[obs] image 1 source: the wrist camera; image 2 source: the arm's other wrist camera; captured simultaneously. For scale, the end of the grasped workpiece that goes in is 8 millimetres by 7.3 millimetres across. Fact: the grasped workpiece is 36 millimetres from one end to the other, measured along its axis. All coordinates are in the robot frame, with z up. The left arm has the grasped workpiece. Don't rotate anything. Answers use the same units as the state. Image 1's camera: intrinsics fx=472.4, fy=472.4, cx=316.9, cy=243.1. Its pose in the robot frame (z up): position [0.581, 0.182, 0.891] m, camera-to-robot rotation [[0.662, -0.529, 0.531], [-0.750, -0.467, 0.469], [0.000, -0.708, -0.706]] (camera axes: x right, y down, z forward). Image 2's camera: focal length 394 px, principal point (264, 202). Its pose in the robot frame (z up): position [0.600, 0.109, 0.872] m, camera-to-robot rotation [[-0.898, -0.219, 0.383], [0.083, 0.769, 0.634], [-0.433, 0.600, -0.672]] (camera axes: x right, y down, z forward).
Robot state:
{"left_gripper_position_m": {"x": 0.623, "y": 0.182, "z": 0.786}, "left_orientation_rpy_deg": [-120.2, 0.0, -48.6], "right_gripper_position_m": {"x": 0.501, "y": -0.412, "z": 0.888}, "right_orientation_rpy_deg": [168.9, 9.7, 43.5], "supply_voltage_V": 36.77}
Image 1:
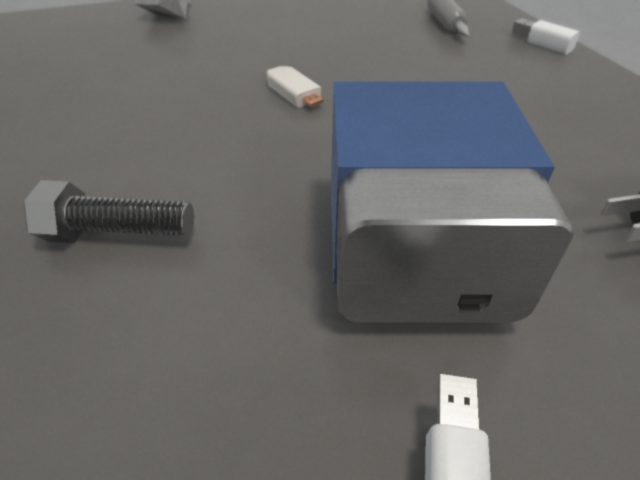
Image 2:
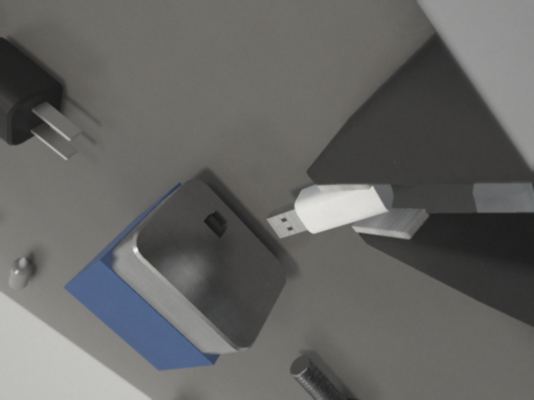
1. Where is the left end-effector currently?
{"x": 0.623, "y": 0.182, "z": 0.786}
